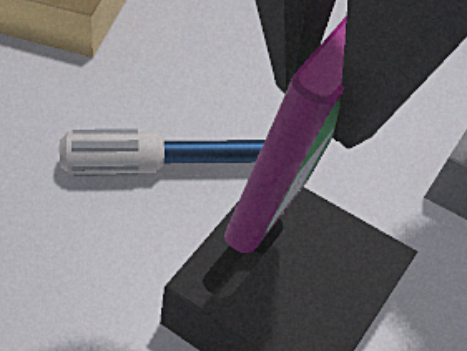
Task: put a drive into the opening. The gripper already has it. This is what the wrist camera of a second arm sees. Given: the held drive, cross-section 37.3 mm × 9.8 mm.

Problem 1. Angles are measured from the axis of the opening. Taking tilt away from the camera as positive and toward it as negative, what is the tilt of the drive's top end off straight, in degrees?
-3°
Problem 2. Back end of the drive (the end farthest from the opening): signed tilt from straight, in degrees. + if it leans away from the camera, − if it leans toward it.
-3°
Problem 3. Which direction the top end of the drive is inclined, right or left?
It is inclined to the right.
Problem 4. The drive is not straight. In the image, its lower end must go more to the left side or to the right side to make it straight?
right
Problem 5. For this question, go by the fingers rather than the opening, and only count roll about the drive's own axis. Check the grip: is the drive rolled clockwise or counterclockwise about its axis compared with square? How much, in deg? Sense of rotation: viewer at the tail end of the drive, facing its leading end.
23° counterclockwise
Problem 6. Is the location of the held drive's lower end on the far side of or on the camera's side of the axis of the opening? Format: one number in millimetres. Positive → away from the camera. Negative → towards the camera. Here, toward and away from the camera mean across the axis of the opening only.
-0.6
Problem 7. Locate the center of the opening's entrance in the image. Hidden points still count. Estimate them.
(244, 252)
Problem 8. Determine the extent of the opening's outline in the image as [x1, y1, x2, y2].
[203, 212, 283, 297]
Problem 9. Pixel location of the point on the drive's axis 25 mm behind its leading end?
(292, 156)
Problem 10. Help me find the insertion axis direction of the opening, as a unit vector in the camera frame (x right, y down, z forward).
[-0.02, 0.55, 0.84]
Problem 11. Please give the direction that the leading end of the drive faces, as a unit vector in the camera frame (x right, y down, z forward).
[-0.09, 0.48, 0.87]
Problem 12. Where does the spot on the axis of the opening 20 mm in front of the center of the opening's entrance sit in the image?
(254, 217)
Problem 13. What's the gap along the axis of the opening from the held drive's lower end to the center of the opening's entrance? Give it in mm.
27.0 mm
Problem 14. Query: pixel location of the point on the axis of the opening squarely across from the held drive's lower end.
(258, 203)
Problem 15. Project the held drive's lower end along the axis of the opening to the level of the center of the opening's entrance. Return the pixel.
(251, 256)
